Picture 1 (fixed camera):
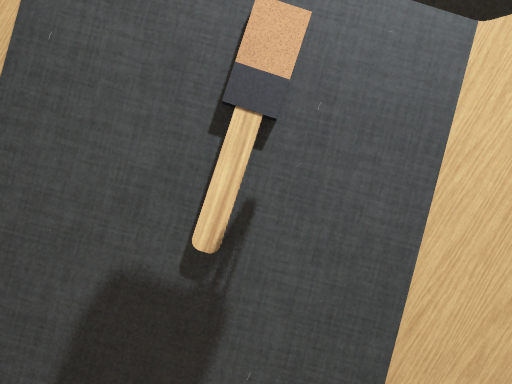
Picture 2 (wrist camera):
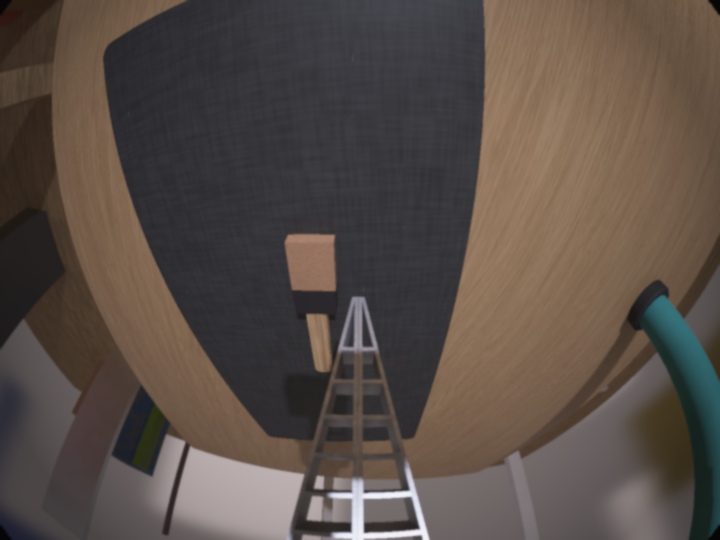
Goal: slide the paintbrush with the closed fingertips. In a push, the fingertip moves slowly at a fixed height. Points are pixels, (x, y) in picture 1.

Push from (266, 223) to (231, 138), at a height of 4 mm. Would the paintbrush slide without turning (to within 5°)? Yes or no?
No
